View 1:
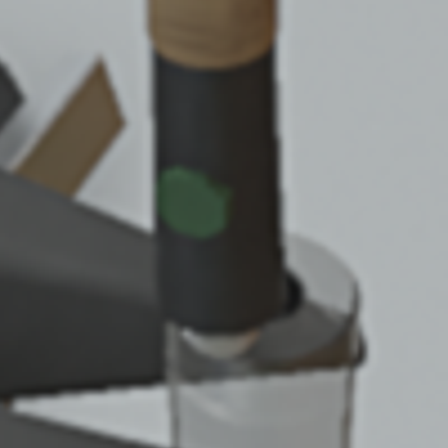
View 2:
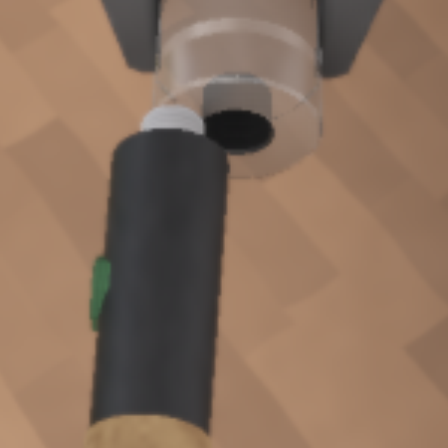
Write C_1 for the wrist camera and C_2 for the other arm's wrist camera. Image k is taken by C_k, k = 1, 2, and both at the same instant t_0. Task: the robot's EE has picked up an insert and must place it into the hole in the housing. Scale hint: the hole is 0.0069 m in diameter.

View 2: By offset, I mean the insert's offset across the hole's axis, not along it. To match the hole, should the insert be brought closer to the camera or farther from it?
Farther
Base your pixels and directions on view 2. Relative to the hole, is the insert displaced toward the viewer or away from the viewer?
Toward the viewer
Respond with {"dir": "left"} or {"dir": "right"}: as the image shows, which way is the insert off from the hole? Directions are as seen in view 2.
{"dir": "left"}
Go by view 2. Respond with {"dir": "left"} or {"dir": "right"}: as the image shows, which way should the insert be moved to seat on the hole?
{"dir": "right"}
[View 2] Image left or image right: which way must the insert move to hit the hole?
Image right
